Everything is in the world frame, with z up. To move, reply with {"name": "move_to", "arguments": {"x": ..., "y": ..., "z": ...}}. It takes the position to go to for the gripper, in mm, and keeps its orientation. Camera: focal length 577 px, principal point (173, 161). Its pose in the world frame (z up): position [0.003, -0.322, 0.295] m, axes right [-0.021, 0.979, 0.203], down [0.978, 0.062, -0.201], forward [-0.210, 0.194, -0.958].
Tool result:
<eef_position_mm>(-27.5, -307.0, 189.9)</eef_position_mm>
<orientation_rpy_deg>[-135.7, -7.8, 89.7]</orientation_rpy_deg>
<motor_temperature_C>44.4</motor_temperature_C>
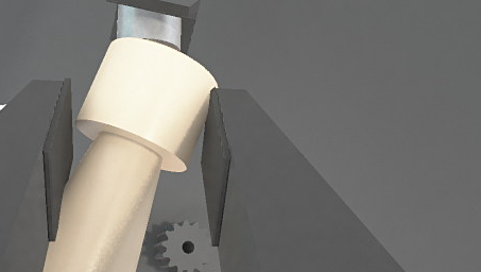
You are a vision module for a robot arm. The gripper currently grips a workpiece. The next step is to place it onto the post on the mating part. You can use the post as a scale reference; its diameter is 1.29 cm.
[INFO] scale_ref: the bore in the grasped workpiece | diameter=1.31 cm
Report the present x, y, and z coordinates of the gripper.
(-27.5, -307.0, 189.9)

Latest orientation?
[-135.7, -7.8, 89.7]

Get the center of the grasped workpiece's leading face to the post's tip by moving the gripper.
{"name": "move_to", "arguments": {"x": -33.0, "y": -309.3, "z": 184.6}}
